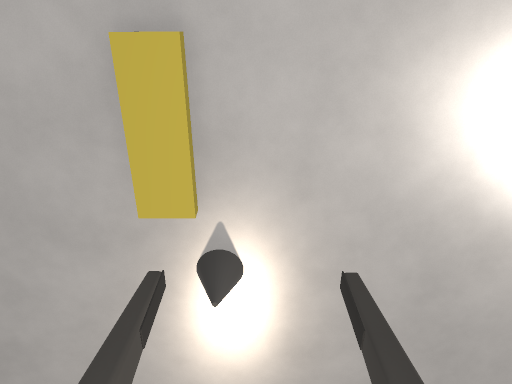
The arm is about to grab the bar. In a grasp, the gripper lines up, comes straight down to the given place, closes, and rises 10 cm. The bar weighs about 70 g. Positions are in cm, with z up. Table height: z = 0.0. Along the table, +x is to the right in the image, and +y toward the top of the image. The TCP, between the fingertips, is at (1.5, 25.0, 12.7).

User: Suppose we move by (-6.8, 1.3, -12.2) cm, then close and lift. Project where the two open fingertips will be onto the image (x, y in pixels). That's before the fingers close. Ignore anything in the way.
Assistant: (109, 161) and (215, 162)

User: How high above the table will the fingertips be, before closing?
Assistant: 0.5 cm

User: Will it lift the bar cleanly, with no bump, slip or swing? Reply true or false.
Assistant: true
